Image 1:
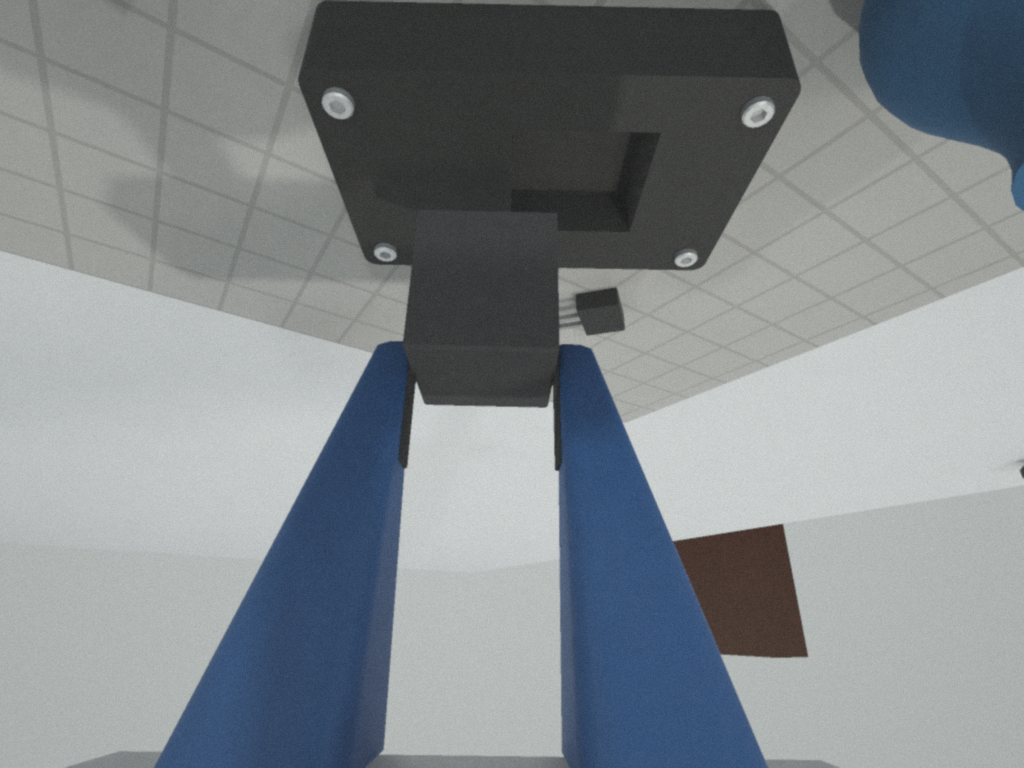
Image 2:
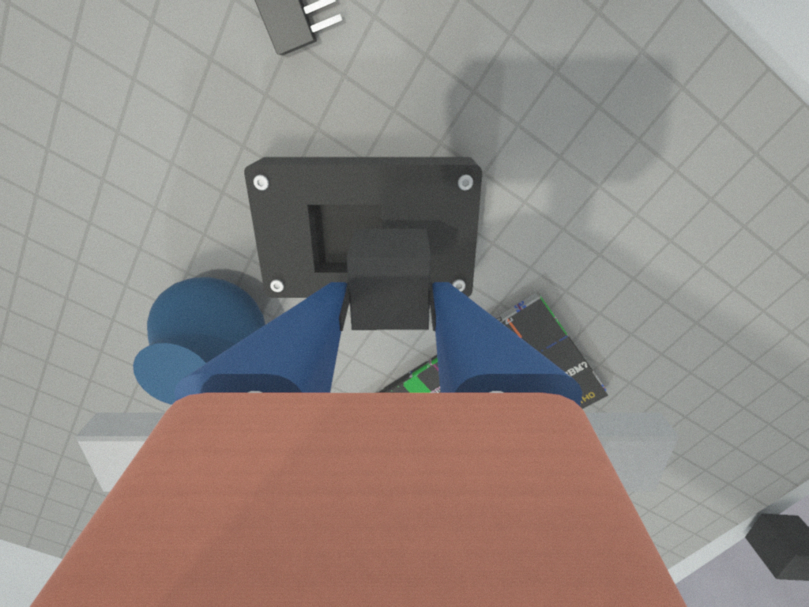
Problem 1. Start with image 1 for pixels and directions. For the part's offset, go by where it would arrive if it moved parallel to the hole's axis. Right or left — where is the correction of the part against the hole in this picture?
Right
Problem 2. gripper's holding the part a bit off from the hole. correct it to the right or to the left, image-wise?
to the right
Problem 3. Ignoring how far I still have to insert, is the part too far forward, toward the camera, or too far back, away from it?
It's too far forward.
